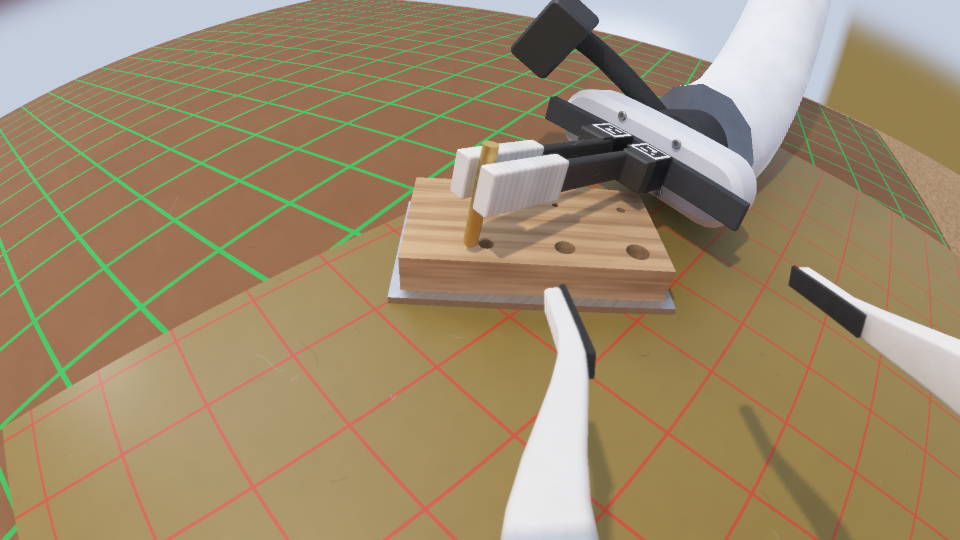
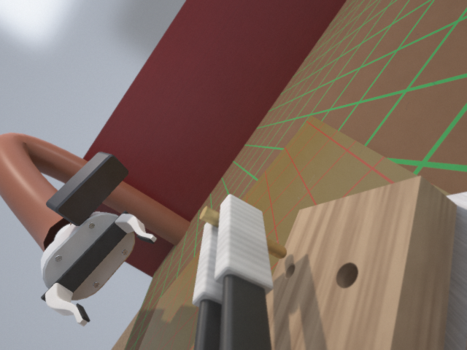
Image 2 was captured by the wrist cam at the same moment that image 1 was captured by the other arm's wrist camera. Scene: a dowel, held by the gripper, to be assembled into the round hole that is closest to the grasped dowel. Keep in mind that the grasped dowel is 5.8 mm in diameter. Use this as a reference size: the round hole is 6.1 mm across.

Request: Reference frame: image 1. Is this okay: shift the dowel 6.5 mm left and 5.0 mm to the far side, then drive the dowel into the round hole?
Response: No. That move goes the wrong way. Tilt the dowel's tail end 6.8° left and 3.8° to the near side, pivoting on its tip. Shift the dowel 6.5 mm right and 5.0 mm to the far side. Then push it straight in.
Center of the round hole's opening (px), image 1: (486, 243)
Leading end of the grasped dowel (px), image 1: (469, 245)
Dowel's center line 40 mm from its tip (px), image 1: (489, 150)
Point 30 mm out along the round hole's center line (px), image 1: (492, 176)
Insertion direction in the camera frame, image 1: [-0.06, 0.76, 0.65]
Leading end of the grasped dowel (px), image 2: (285, 254)
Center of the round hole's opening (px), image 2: (289, 270)
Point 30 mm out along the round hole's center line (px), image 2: (231, 233)
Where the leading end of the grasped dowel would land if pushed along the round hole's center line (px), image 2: (288, 256)
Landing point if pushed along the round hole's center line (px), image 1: (469, 249)
